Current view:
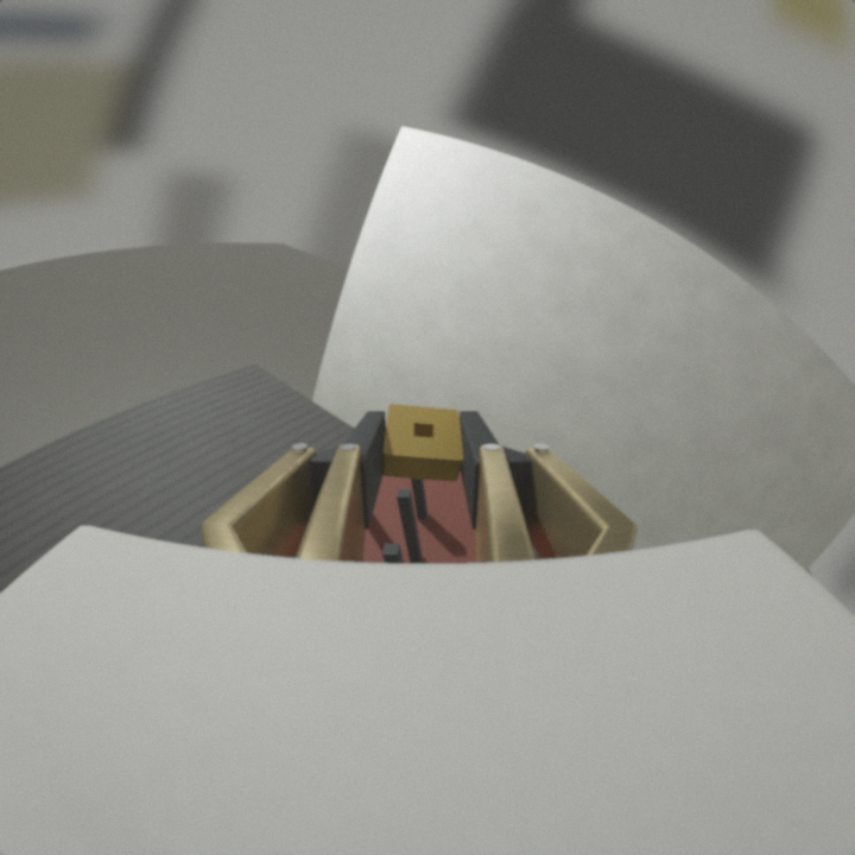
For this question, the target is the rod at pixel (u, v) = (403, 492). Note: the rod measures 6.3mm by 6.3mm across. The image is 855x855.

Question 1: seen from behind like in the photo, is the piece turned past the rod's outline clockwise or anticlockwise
anticlockwise

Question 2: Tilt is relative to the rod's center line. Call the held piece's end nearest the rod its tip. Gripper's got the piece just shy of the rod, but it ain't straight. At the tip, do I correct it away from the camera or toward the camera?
Toward

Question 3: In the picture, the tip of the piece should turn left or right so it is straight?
right

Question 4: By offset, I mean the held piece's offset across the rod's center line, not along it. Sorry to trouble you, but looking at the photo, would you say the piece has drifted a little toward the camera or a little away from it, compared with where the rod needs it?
toward

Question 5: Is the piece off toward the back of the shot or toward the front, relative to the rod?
Toward the front

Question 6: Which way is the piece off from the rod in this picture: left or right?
right
